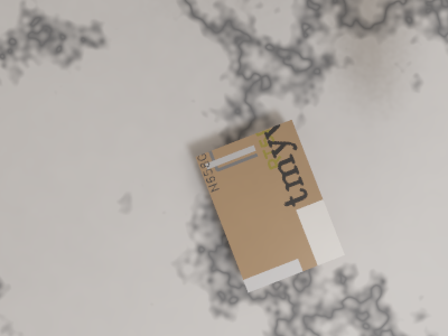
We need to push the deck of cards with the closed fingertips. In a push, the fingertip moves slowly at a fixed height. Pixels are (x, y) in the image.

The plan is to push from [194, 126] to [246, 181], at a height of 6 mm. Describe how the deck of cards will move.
It slides along with almost no turn.
